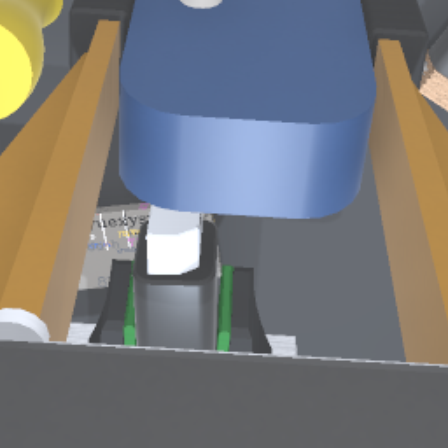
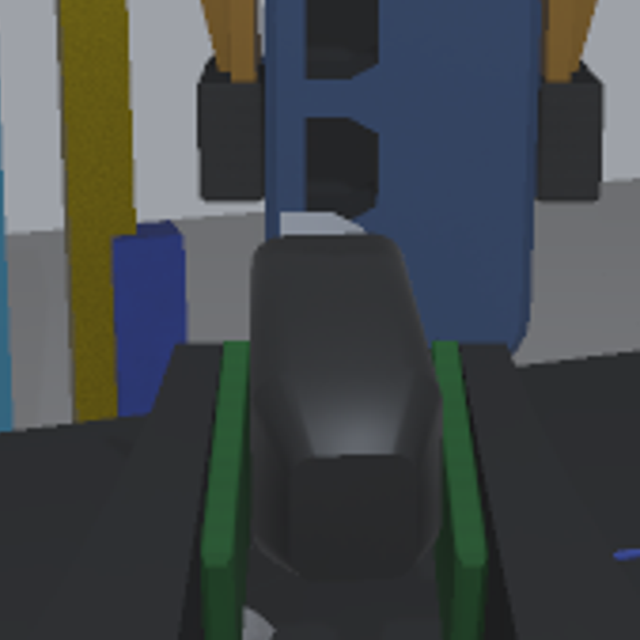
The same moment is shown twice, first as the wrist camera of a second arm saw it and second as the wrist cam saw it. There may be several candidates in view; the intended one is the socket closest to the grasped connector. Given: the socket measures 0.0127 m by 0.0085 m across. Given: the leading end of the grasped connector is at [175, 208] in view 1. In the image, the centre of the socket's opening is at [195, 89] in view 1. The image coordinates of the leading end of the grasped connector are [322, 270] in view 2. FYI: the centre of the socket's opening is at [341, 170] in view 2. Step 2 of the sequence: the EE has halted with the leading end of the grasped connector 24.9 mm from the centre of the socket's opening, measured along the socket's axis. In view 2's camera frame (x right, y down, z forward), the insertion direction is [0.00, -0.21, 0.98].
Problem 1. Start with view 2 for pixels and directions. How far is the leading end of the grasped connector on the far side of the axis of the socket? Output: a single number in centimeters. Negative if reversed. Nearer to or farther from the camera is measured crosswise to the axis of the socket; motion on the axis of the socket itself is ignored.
0.1
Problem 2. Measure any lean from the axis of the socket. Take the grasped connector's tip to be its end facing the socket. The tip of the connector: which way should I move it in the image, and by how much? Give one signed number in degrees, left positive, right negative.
-3°
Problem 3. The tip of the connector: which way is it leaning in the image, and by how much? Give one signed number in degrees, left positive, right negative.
3°
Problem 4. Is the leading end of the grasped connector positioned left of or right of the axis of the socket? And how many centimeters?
Left, 0.2 cm
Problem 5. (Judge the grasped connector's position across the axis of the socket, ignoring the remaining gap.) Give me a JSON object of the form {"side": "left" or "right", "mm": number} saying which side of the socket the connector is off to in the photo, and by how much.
{"side": "left", "mm": 2}
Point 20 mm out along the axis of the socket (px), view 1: [189, 191]
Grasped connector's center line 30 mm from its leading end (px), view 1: [178, 335]
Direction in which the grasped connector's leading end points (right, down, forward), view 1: [0.02, -0.88, -0.48]
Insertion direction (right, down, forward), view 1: [0.07, -0.87, -0.49]
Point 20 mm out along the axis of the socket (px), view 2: [343, 238]
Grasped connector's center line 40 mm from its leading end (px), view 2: [353, 517]
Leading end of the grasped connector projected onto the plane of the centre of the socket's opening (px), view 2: [322, 180]
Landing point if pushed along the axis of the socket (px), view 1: [181, 83]
